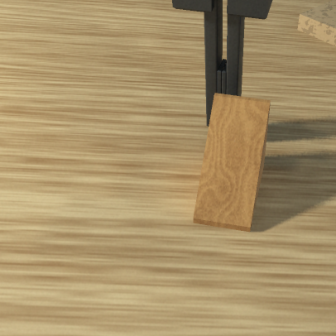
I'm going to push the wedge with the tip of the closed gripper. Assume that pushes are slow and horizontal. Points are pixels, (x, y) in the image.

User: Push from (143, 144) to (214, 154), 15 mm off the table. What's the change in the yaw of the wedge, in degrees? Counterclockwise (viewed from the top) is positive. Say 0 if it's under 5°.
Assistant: 0
